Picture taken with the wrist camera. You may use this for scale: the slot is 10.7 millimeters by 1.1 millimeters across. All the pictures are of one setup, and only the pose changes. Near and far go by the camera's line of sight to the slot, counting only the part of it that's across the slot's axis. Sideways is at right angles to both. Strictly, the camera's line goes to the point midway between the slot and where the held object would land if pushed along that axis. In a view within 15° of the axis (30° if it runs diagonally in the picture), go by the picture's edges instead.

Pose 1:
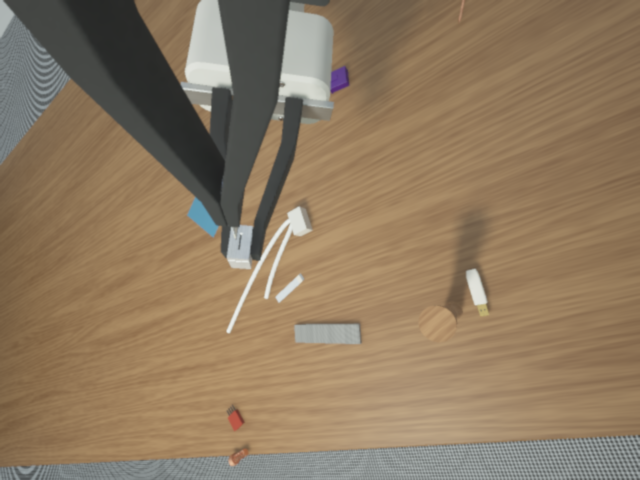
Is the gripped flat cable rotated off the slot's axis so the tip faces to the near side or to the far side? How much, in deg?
0°

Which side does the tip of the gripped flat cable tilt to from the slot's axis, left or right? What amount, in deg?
0°

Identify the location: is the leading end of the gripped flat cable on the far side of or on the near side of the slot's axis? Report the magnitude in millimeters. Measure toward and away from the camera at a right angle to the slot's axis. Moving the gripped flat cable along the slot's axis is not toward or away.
0 mm

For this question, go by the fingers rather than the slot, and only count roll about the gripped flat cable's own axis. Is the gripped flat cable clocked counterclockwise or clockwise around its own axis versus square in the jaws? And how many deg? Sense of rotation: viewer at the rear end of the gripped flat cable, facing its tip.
0°

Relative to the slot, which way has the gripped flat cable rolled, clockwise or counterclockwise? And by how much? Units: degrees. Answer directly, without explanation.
0°

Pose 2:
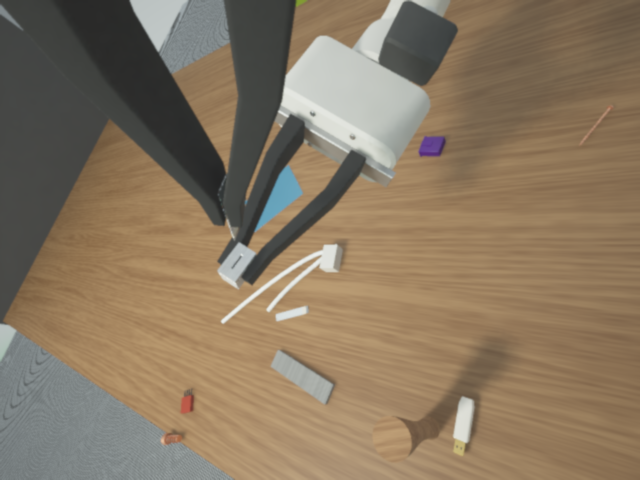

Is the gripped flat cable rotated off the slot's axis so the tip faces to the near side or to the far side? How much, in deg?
0°

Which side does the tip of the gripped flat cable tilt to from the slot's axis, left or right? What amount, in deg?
0°

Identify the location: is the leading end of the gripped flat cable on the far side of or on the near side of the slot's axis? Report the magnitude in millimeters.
Far side, 11 mm

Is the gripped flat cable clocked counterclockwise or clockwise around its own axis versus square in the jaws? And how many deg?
Clockwise, 13°

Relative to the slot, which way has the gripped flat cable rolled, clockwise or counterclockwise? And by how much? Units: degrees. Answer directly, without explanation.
Counterclockwise, 16°

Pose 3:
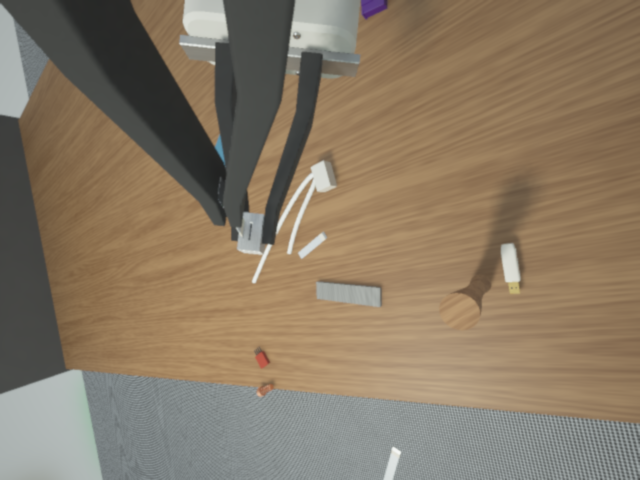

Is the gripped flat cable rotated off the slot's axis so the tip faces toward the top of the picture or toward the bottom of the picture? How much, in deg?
Down, 10°

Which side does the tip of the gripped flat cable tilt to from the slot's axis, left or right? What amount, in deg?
0°

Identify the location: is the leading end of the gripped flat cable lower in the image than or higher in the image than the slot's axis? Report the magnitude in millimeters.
0 mm

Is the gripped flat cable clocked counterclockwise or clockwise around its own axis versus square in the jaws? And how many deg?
0°

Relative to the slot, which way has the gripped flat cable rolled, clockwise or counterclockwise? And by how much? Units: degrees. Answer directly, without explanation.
Counterclockwise, 2°

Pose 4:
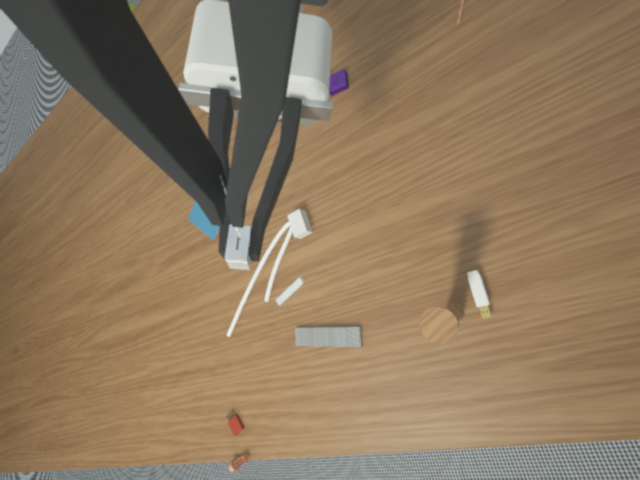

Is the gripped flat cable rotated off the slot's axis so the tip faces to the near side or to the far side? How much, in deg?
Far side, 1°

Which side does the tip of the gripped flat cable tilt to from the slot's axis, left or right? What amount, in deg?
0°

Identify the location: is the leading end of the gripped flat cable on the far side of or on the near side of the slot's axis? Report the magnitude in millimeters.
0 mm

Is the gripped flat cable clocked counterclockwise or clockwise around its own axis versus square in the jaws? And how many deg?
Counterclockwise, 25°

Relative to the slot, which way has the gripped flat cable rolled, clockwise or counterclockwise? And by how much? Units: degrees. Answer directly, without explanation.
Counterclockwise, 25°

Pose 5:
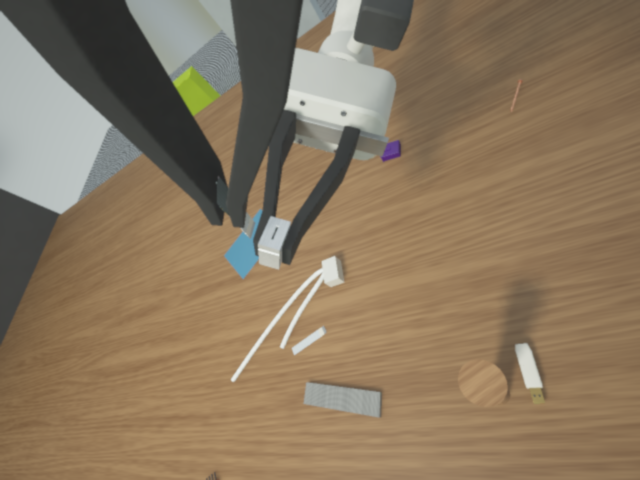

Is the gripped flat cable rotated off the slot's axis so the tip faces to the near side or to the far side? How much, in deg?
Far side, 17°

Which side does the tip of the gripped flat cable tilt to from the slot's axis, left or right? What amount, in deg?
Right, 14°

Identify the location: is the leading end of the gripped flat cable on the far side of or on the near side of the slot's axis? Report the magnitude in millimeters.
Near side, 1 mm

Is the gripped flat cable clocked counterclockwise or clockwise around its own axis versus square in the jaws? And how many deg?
Clockwise, 10°

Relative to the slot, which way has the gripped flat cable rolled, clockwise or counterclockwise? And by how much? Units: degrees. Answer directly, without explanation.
Counterclockwise, 2°

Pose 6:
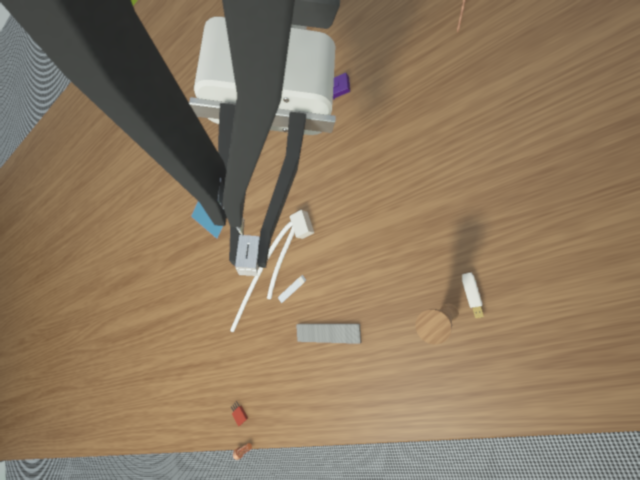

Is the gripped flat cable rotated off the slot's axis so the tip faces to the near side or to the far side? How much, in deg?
Far side, 3°

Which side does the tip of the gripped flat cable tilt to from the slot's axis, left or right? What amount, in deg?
Right, 6°

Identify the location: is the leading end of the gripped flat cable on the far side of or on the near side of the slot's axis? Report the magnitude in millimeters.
Far side, 5 mm

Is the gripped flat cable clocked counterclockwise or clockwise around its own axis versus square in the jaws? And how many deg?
Counterclockwise, 2°

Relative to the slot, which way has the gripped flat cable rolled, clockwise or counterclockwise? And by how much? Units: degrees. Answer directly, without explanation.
Counterclockwise, 2°
